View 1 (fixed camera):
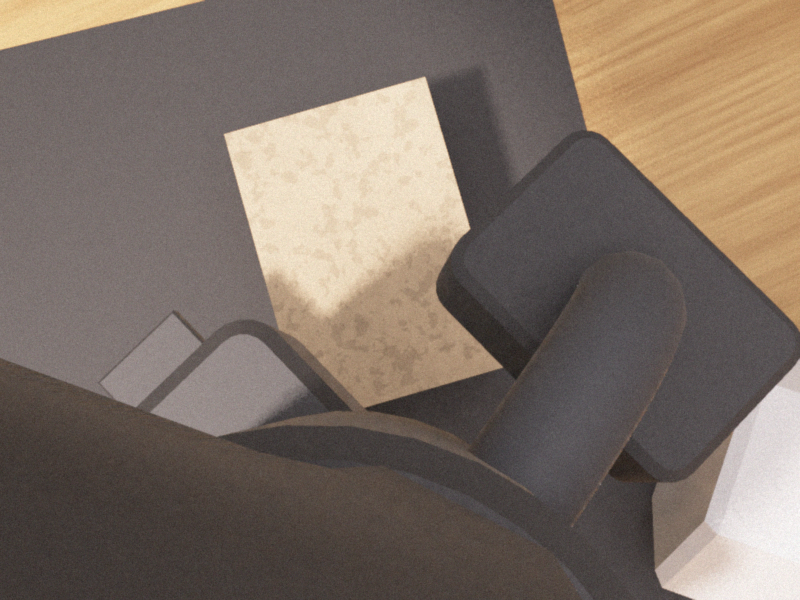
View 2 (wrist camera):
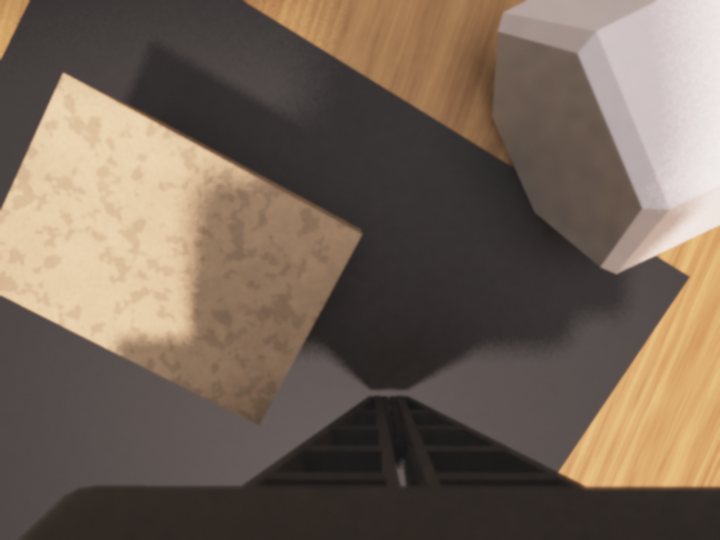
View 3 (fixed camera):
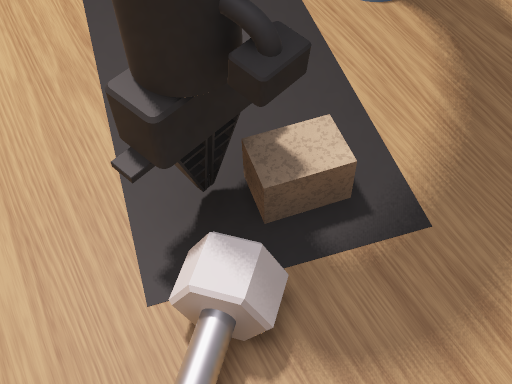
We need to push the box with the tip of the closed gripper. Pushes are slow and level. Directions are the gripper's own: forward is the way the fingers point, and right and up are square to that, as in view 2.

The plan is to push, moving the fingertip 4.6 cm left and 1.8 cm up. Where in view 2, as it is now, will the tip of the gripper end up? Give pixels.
(241, 350)

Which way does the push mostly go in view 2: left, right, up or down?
left

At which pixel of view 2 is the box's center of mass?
(199, 249)

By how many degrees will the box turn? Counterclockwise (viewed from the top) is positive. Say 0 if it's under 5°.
-31
